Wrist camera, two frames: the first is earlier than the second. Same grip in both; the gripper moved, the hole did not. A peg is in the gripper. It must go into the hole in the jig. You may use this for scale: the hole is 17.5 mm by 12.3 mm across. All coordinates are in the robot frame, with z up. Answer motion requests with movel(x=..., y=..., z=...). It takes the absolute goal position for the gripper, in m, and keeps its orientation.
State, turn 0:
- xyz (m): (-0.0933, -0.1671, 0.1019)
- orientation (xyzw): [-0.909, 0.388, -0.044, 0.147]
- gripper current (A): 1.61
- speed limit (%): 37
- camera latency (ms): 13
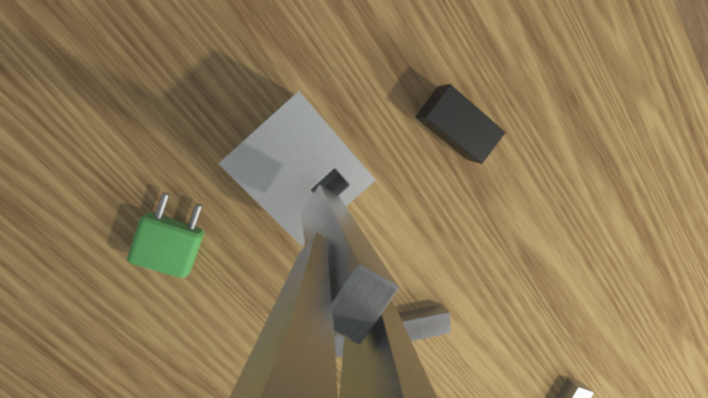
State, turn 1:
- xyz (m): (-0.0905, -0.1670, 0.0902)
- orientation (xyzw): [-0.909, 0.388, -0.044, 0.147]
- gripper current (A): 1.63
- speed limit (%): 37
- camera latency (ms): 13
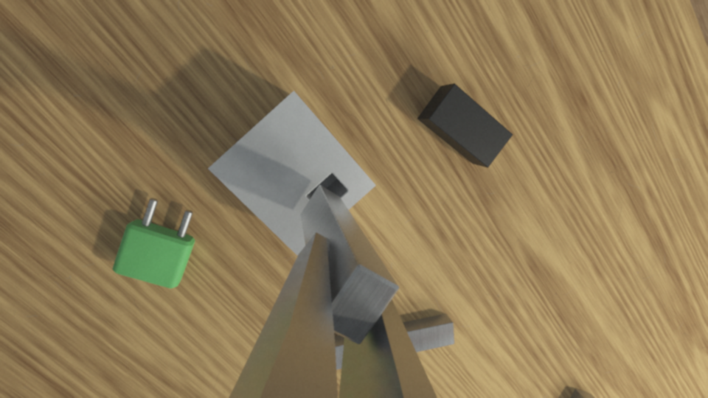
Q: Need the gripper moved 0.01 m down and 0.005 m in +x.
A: movel(x=-0.0855, y=-0.1670, z=0.0802)
